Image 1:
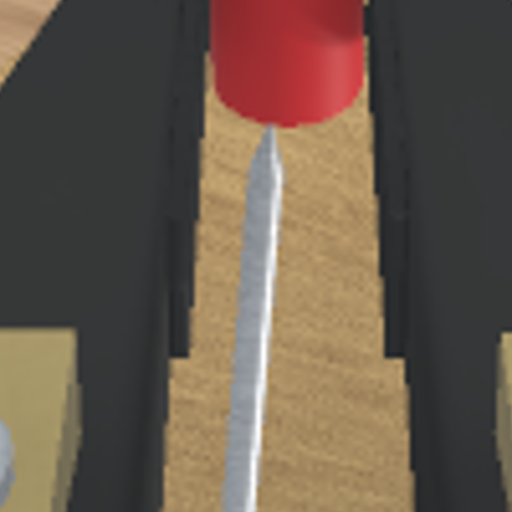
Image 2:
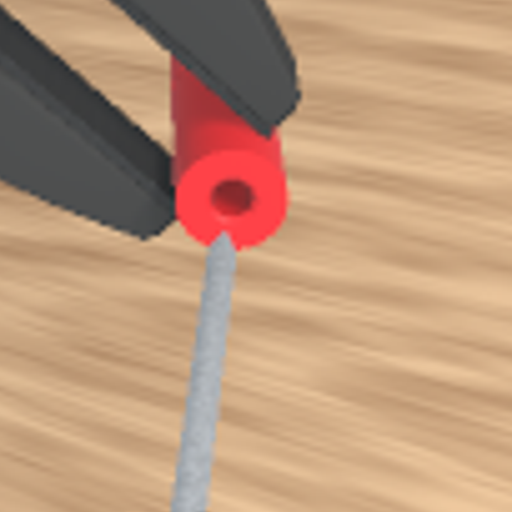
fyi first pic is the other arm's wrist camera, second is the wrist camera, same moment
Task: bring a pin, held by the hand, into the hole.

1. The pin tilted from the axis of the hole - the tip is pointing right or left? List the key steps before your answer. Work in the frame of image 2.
Tip at (224, 232)
30 mm back along its center line: (203, 396)
If it were straight, that would be at (239, 397)
The difference has a component of 35.6 px left
At about 11.41 px/mm, that's 35.6 / 11.41 = 3.1 mm
Its tail end leans asin(3.1 / 30) = 6° that way, so its tip points right
Answer: right
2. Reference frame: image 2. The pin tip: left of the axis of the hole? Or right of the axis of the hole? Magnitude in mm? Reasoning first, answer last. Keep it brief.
Tip at (224, 232), hole at (231, 201)
Gap along the axis ≈ 4.9 mm
Pushed straight in, it lands at (222, 210)
Its miss has a component of 9.8 px left
Scale that way ≈ 9.63 px/mm
Offset = 9.8 / 9.63 = 1.0 mm
Answer: left, 1.0 mm
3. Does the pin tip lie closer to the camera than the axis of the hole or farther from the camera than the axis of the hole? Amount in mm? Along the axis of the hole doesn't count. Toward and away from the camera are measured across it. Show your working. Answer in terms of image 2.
Image 2: tip at (224, 232), hole at (231, 201)
Image 1: tip at (269, 125), hole at (287, 76)
Let g be the gap along the axis, d the offset away from image 2's camera, and s the offset to the right in image 2
s ≈ -1.0 mm
In image 2 it looks 3.1 mm out along the axis: 0.47 g + 0.88 d = 3.1
In image 1 it looks 3.8 mm out along the axis: 0.78 g - 0.48 d - 0.41 s = 3.8
Solving: g = 4.9 mm, d = 0.9 mm
Answer: farther, 0.9 mm
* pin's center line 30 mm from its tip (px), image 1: (245, 423)
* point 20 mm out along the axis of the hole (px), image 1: (287, 271)
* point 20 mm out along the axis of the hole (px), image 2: (241, 300)
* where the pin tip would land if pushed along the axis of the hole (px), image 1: (269, 75)
